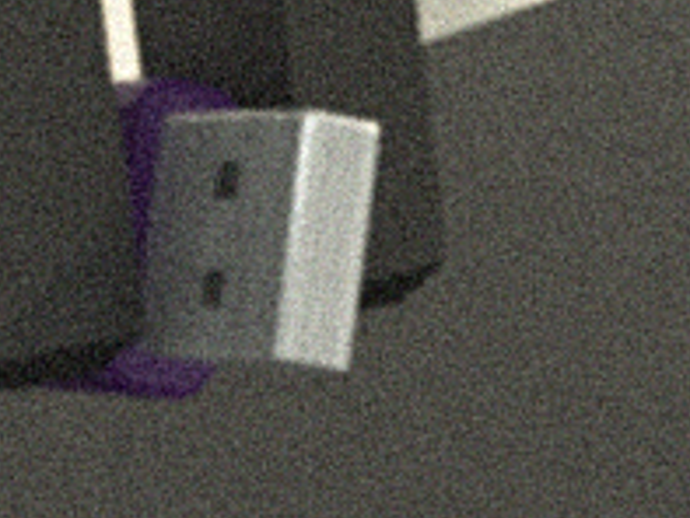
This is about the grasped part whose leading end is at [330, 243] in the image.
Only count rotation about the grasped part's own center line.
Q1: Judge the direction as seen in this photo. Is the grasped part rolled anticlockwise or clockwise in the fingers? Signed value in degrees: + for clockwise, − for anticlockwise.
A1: 18.4

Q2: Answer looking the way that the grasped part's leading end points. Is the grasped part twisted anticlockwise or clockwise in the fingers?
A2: anticlockwise

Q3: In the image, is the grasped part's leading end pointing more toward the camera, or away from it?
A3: toward

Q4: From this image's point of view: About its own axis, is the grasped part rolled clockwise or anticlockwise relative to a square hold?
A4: clockwise
